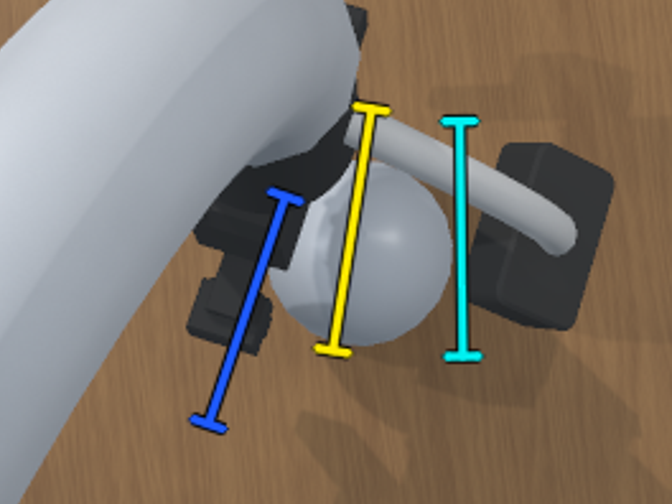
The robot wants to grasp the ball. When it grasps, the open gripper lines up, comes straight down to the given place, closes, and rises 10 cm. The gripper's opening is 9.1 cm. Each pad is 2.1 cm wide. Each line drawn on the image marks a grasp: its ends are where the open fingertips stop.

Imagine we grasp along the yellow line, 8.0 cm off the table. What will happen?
The fingers miss it, and close on air.
